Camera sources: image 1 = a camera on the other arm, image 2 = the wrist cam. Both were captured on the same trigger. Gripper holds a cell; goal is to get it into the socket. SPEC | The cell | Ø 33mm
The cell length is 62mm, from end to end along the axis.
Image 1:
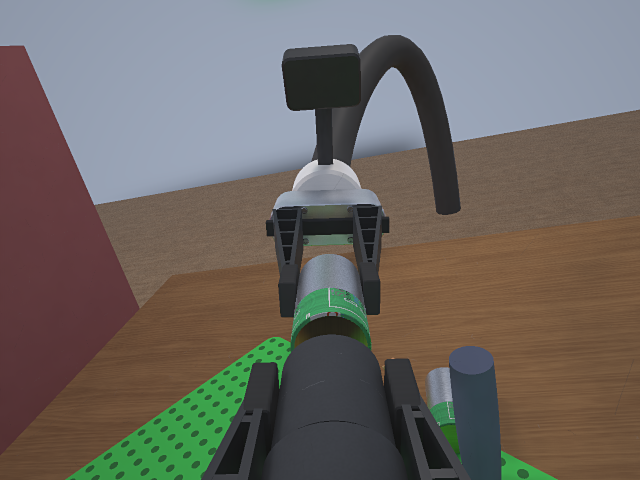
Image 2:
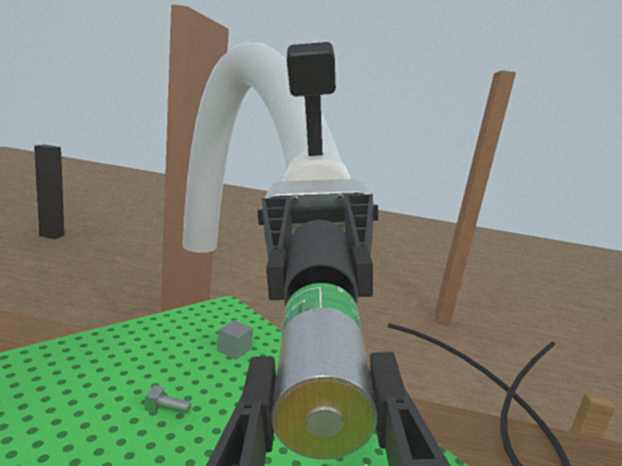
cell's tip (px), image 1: (330,348)
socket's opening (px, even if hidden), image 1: (331,376)
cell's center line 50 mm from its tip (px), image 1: (329,291)
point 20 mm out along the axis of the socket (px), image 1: (330,344)
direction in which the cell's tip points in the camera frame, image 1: [0.00, 0.34, -0.94]
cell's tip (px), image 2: (321,316)
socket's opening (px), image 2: (320,296)
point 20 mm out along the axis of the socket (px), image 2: (321,318)
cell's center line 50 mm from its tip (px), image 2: (323,395)
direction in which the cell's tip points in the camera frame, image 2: [0.00, -0.34, 0.94]
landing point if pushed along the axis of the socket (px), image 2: (320,296)
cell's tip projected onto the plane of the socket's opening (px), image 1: (331,376)
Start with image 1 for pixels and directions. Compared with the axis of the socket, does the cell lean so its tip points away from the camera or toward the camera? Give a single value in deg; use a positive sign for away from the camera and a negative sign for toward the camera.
0.0
